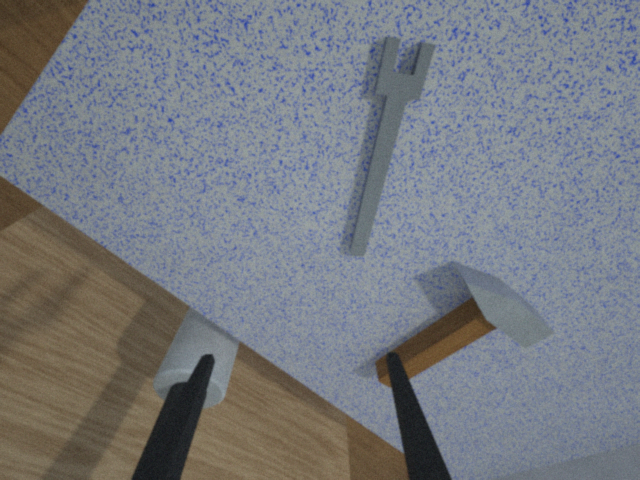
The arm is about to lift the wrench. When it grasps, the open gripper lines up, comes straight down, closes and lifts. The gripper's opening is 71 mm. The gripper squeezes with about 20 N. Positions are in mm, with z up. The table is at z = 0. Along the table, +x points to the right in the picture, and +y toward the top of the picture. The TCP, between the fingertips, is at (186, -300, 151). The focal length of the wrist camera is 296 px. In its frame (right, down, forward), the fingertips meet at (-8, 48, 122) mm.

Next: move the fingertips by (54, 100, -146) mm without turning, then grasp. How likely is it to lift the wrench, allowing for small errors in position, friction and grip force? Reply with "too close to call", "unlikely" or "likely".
too close to call
